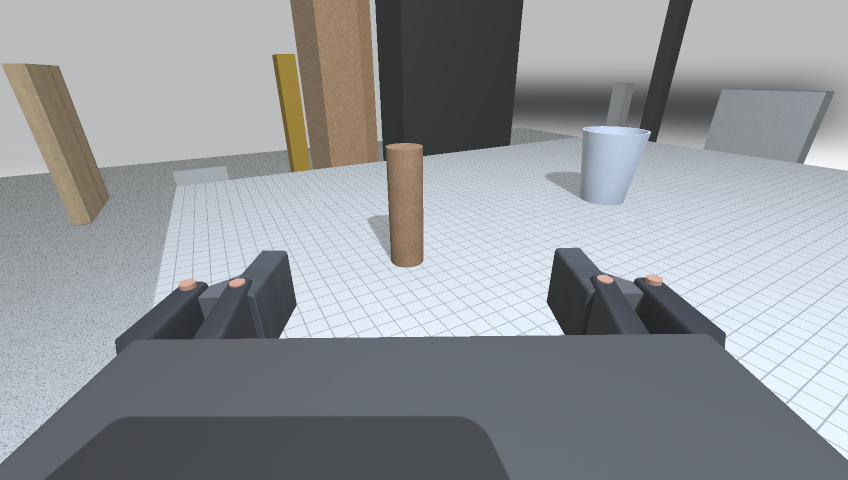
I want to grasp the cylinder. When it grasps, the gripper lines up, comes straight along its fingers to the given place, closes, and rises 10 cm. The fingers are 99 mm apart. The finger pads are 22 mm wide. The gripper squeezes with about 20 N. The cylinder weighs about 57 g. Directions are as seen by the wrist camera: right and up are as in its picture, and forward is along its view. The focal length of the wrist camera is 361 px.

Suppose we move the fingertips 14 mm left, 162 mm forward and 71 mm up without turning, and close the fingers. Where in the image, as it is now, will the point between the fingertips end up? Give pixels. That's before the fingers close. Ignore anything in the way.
(405, 172)

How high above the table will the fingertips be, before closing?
96 mm

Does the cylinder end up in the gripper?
No.

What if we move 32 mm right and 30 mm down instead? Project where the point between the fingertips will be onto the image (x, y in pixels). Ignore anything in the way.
(505, 357)

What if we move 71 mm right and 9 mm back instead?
(617, 280)

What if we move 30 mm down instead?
(421, 355)

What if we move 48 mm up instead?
(421, 151)

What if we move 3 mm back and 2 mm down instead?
(421, 284)

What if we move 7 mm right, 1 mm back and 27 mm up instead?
(439, 206)

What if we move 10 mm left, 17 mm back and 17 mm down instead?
(392, 334)

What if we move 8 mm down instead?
(421, 298)
